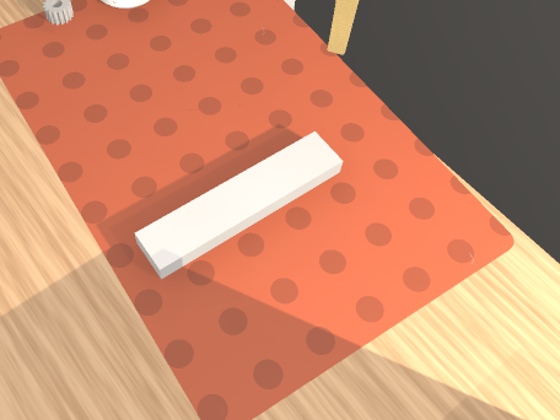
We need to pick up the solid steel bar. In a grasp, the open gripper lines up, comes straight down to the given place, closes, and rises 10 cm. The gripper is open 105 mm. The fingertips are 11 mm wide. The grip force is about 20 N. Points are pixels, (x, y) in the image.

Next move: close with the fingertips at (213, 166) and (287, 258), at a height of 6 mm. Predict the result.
It's held firmly, and lifts cleanly.
